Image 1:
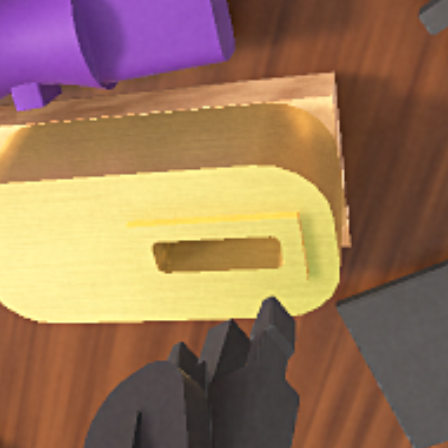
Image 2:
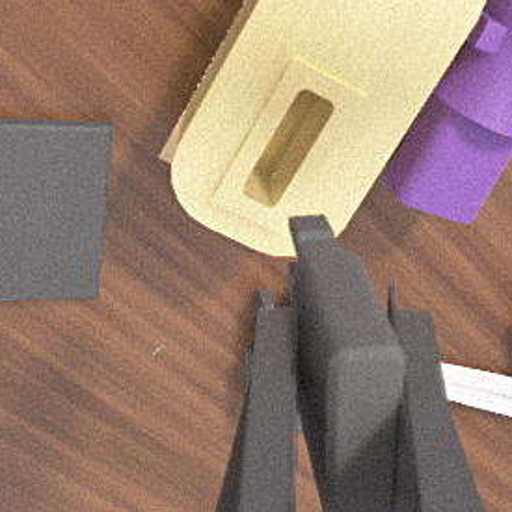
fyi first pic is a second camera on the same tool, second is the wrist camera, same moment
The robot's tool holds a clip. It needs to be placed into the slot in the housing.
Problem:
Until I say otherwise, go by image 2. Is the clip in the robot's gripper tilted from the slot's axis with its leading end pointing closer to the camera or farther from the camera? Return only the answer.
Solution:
Closer

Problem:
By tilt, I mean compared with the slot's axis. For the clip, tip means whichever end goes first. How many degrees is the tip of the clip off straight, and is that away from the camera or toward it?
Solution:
2°, toward the camera

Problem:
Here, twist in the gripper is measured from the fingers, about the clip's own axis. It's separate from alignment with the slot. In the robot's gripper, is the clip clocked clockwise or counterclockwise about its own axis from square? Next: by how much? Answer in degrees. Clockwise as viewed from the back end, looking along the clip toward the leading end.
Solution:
0°

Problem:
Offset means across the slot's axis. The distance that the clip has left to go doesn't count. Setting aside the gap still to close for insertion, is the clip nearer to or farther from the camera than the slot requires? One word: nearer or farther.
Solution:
farther

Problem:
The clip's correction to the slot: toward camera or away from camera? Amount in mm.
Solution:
Toward camera, 9.9 mm.

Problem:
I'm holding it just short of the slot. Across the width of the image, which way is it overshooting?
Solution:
To the right.

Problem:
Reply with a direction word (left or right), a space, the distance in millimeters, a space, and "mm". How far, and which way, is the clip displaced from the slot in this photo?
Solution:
right 1.0 mm

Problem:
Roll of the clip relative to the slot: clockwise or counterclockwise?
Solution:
Counterclockwise

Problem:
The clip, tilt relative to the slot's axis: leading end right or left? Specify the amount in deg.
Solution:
6° left

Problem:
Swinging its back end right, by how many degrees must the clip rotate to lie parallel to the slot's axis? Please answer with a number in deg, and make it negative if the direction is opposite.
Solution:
-6
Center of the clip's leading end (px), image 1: (232, 335)
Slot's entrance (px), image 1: (217, 255)
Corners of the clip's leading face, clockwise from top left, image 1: (171, 346), (273, 294), (297, 323), (195, 372)
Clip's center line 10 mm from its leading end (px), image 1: (219, 379)
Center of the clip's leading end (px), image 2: (306, 271)
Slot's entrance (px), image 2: (287, 149)
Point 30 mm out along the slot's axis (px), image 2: (294, 223)
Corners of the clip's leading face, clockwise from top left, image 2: (287, 216), (325, 213), (323, 323), (287, 327)
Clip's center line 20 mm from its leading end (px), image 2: (331, 346)
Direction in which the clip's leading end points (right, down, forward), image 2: [-0.18, -0.36, 0.92]
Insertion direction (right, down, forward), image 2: [-0.07, -0.34, 0.94]
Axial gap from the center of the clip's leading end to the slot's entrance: 26.9 mm
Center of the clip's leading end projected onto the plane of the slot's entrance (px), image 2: (298, 198)
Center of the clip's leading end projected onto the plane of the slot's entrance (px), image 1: (253, 224)

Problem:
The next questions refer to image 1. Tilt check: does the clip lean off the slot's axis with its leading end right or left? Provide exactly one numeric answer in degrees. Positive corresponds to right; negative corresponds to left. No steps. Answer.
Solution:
4

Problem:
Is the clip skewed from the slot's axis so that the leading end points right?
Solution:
Yes

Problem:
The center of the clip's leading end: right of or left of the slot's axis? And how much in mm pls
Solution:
5.1 mm right

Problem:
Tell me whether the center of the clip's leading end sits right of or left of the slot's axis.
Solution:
Right
